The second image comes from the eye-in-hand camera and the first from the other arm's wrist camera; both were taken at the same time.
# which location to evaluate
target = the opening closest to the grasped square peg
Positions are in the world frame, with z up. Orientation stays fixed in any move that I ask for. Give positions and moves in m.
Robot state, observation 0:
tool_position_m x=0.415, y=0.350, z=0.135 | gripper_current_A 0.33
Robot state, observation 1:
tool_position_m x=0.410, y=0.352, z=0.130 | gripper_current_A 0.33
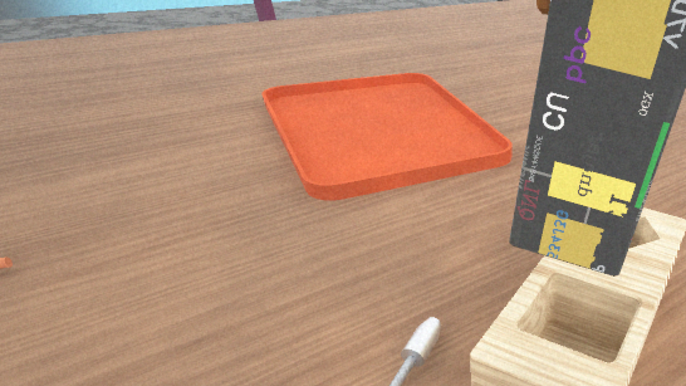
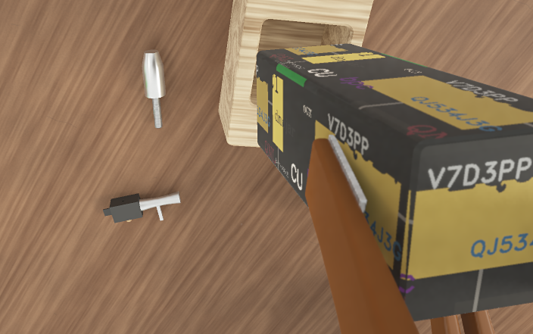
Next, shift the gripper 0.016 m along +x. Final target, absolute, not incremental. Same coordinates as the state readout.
x=0.426, y=0.352, z=0.130
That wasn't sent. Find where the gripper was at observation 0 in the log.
x=0.415, y=0.350, z=0.135
